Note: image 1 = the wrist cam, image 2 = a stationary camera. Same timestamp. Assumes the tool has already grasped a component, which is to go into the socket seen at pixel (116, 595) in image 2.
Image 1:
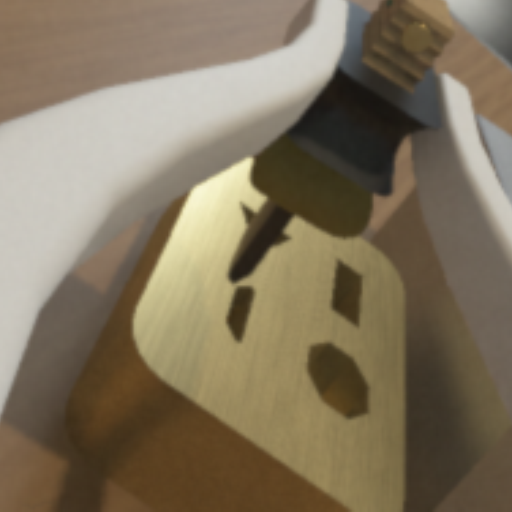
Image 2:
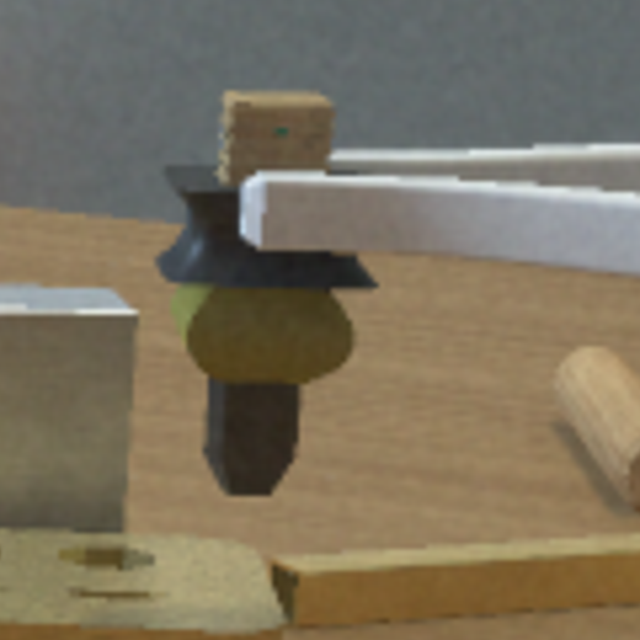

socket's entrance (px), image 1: (239, 309)
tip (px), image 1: (232, 269)
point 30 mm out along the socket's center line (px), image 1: (333, 194)
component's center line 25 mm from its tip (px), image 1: (316, 154)
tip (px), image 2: (248, 495)
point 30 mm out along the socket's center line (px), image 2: (130, 393)
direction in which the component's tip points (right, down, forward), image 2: [-0.03, 0.94, 0.33]
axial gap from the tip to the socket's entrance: 18 mm
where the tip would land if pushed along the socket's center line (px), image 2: (238, 617)
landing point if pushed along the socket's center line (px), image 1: (170, 345)
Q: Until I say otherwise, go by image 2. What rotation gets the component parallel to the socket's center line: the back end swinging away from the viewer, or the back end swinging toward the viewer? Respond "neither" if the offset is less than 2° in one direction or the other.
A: away
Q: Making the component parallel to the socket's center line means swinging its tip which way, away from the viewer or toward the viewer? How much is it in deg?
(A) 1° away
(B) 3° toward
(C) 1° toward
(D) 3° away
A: B
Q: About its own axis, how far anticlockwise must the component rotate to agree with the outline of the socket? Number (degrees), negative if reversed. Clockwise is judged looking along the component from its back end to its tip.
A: -2
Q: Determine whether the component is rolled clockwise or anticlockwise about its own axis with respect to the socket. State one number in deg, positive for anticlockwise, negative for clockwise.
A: +2
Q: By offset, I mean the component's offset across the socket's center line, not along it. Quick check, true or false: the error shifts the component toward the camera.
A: True
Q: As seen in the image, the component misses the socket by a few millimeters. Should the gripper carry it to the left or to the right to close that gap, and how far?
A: To the left, 18 mm
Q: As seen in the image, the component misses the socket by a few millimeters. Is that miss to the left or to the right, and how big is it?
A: To the right, 18 mm
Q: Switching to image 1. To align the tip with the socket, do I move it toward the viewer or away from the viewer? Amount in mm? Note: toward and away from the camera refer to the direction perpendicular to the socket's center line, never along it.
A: away, 19 mm
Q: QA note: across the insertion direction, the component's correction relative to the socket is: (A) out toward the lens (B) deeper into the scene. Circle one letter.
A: B
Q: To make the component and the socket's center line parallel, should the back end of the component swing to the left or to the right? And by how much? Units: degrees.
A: right, 3°
